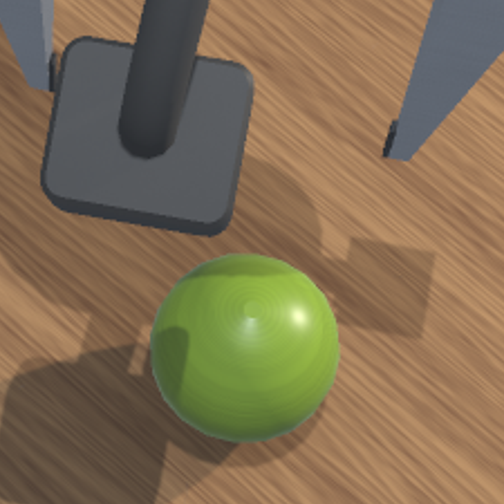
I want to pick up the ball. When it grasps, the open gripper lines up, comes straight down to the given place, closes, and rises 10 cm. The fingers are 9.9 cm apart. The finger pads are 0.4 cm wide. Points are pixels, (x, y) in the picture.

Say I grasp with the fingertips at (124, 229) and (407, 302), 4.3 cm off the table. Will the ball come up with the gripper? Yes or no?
No
